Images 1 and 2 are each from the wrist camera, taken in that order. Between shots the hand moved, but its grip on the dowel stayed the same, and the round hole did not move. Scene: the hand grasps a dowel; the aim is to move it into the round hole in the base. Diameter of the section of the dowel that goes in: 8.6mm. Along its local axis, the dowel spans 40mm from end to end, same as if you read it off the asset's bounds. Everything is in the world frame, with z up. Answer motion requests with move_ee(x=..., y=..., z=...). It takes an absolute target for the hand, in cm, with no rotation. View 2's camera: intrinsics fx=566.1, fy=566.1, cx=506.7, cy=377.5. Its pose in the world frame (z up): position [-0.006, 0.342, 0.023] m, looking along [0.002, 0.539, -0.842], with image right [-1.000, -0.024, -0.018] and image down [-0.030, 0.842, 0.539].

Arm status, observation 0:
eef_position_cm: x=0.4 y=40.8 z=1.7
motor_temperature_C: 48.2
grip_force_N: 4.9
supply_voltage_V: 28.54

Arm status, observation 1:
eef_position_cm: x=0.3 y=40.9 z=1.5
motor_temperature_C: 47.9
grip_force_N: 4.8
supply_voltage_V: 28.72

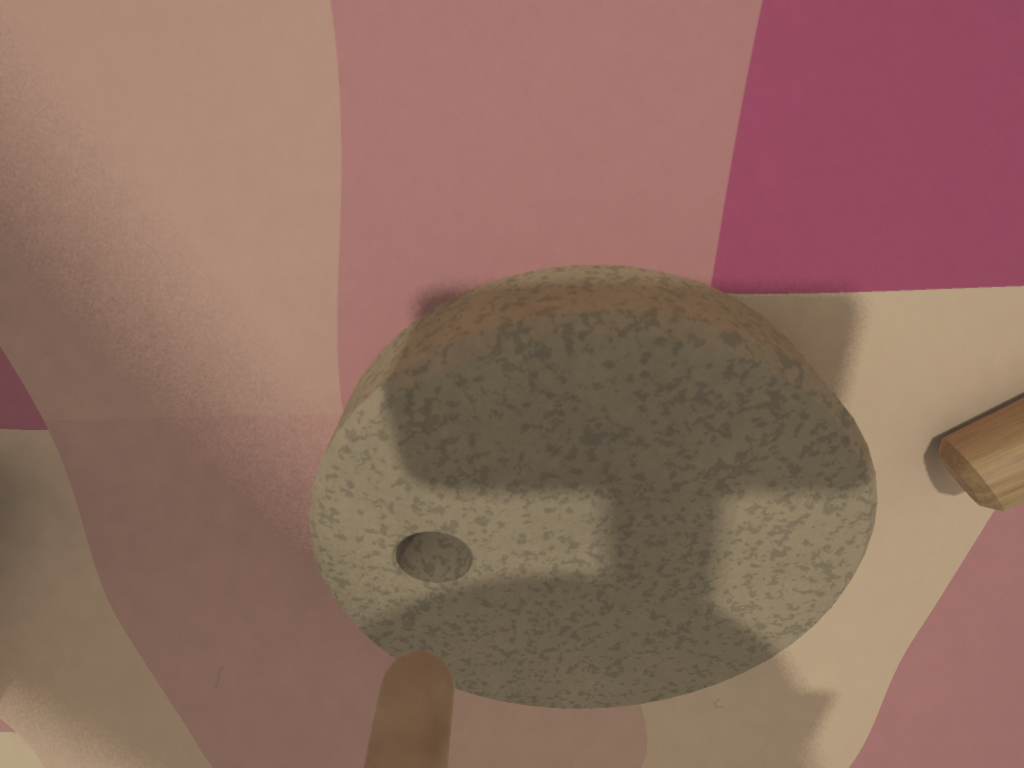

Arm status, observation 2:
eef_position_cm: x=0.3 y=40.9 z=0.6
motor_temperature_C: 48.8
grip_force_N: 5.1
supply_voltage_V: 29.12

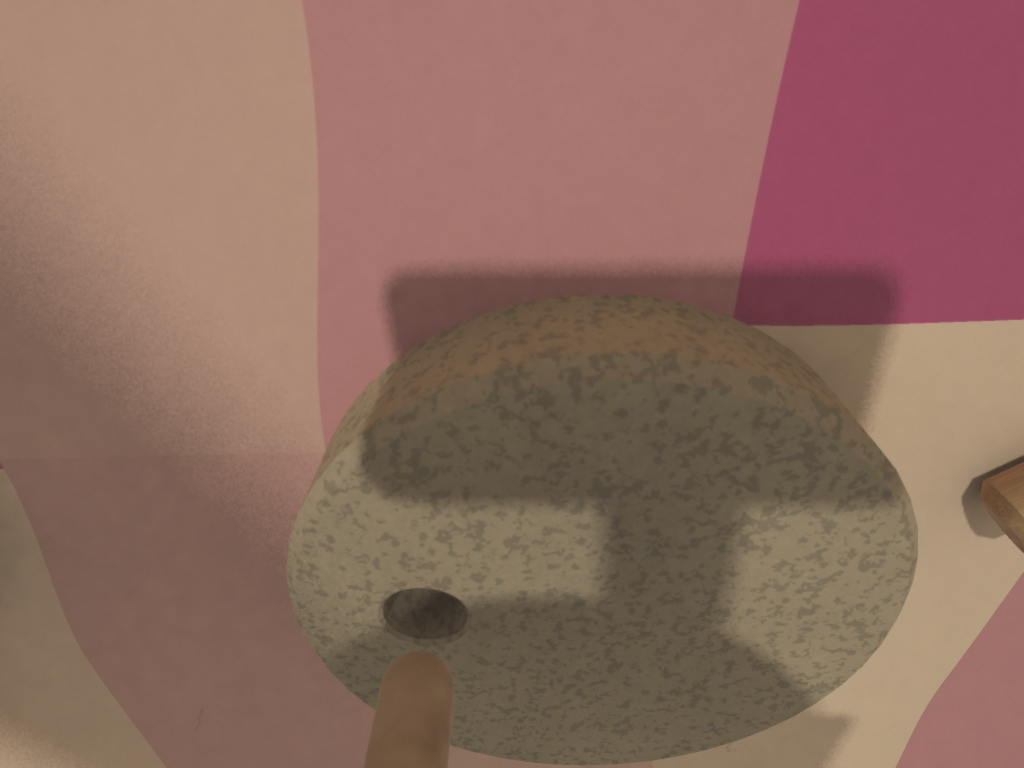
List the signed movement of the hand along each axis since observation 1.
x=0.0 y=0.0 z=-0.9
